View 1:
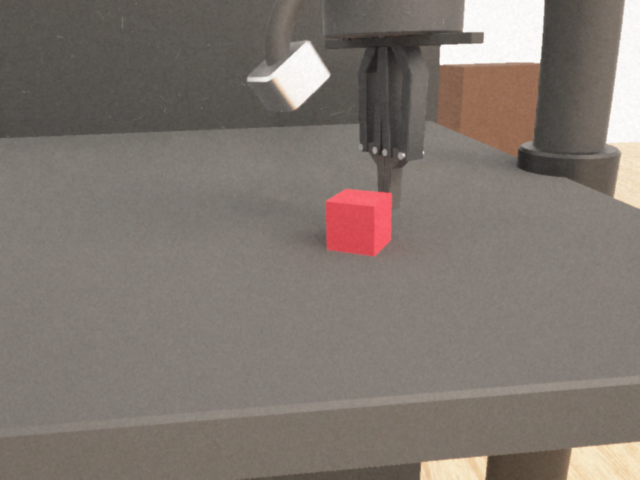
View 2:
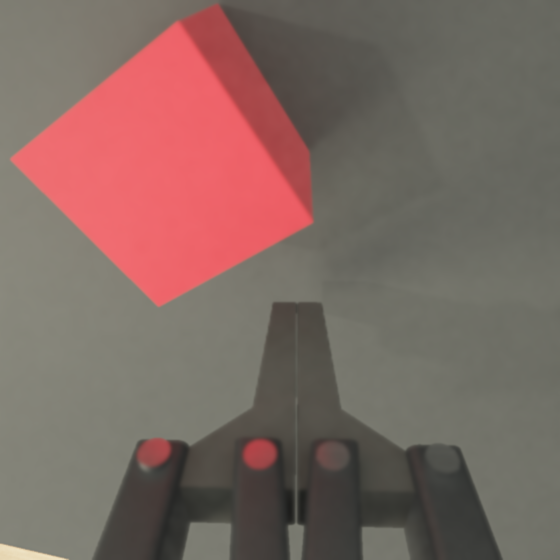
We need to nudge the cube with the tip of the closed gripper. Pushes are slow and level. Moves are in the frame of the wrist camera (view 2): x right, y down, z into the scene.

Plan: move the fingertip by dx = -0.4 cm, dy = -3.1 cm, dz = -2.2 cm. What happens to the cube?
It slides, and turns counterclockwise by about 35° (seen from above).
